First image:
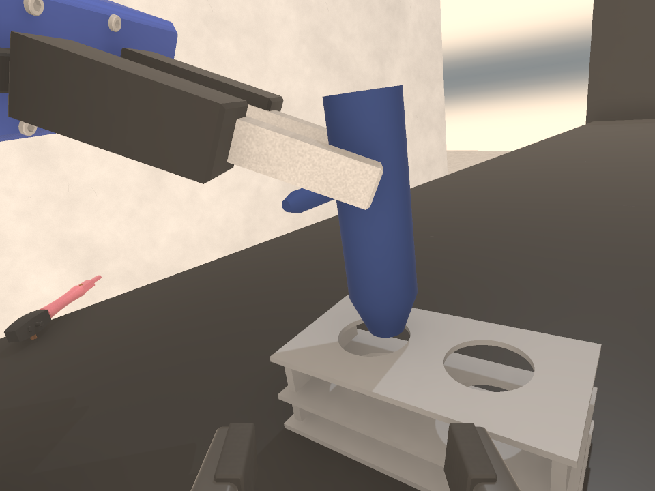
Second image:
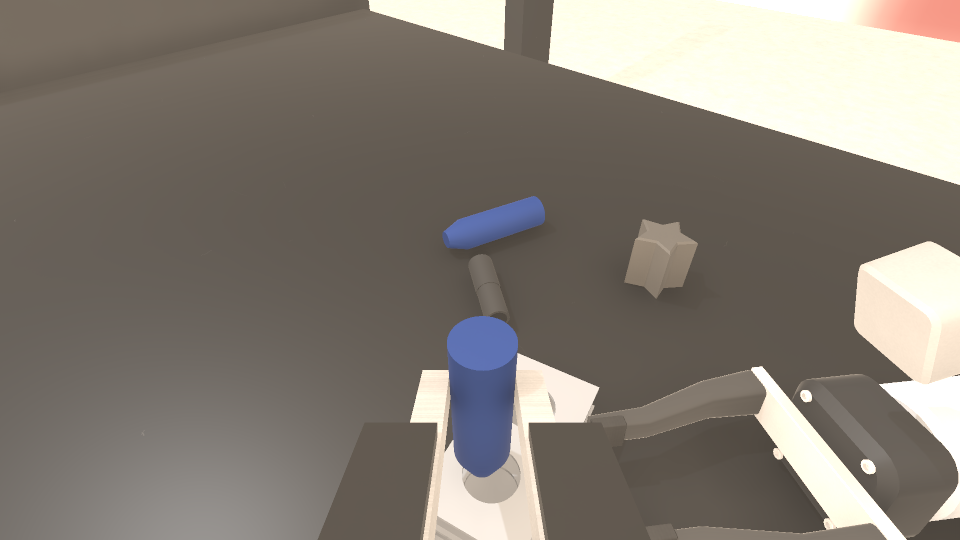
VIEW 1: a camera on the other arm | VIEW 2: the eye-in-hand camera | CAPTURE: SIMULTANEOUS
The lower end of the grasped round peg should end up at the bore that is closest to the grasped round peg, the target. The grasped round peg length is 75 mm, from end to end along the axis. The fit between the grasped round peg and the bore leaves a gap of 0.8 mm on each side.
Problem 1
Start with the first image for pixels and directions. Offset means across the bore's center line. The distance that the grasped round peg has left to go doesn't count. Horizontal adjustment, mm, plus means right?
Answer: -4.5 mm
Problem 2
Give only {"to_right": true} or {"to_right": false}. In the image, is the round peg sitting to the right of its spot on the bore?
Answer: {"to_right": true}
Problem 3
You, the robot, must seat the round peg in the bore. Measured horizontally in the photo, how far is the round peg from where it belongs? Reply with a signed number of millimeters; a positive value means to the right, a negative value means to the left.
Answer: +4.5 mm
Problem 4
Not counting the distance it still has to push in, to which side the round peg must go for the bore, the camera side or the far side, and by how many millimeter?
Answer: To the camera side, 3.5 mm.
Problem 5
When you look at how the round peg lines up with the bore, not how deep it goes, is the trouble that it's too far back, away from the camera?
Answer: Yes
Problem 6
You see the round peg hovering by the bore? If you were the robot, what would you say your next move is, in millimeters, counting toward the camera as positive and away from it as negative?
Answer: +3.5 mm
